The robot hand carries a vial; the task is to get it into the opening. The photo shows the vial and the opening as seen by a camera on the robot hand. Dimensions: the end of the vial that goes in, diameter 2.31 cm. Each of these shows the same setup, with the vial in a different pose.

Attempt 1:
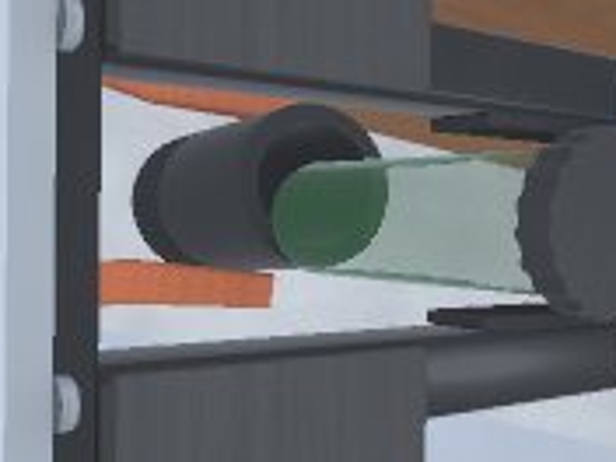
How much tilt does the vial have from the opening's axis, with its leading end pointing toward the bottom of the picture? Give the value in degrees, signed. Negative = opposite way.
-4
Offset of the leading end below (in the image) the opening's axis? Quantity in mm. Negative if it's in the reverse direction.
+7.0
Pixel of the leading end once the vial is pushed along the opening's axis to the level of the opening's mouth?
[320, 218]
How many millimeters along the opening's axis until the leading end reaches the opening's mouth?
0.9 mm

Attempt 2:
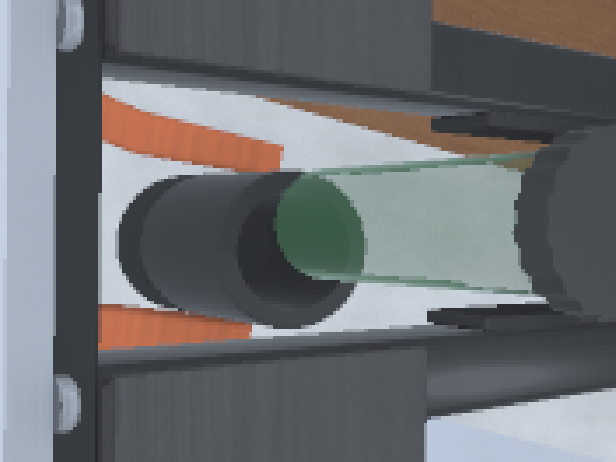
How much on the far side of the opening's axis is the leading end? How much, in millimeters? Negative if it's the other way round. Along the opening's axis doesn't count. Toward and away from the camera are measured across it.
+1.1
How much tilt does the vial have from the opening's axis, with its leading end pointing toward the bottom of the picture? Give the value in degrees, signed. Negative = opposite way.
+1
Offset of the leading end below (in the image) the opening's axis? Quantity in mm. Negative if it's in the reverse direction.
-5.7
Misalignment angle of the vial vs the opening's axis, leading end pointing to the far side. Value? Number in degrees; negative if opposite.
+1
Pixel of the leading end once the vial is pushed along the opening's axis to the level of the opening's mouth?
[301, 223]
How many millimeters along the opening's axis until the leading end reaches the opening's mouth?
10.3 mm

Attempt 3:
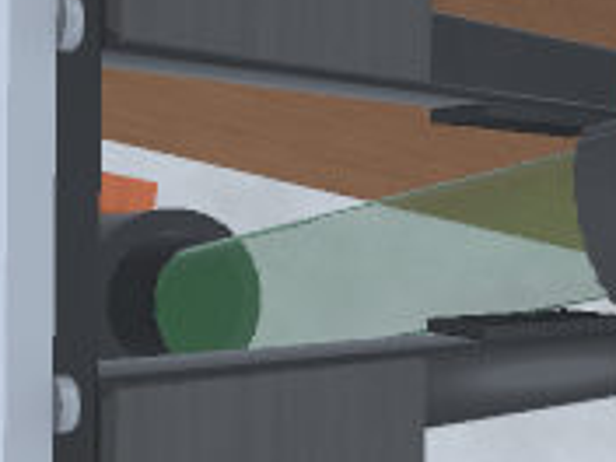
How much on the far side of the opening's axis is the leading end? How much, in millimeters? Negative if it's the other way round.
-0.7
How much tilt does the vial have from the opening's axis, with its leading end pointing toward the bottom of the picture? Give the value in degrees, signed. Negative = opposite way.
+10
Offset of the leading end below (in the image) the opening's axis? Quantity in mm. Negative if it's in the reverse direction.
+2.0
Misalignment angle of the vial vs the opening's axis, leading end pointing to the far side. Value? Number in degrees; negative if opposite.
-17
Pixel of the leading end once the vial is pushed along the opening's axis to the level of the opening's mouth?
[174, 311]
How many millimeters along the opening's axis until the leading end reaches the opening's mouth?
9.6 mm

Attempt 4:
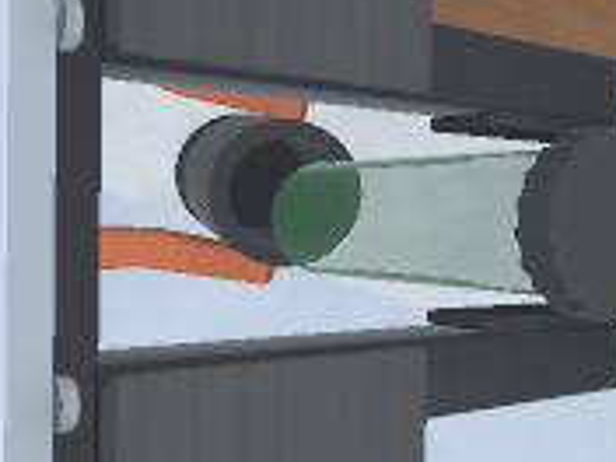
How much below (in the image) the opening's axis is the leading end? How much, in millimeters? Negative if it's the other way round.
+2.6
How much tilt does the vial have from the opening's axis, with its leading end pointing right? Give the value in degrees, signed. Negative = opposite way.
-15
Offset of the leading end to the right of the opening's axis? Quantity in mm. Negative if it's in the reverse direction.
+0.6
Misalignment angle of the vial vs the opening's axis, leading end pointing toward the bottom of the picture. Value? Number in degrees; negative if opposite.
+5
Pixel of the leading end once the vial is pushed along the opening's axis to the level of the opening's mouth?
[291, 204]
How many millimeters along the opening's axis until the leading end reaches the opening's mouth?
Hard to tell from nearly end-on: about 7 to 31 mm. A look from the side would help.
